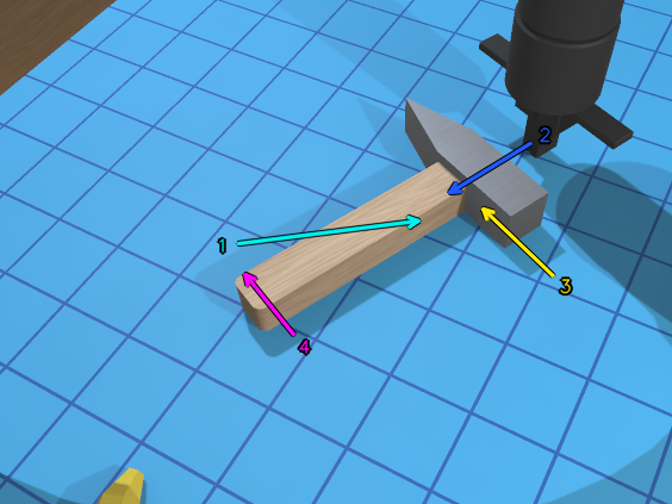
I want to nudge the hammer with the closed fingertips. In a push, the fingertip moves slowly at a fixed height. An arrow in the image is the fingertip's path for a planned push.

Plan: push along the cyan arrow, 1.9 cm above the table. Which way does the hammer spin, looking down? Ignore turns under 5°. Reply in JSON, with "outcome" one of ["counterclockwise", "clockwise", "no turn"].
{"outcome": "counterclockwise"}
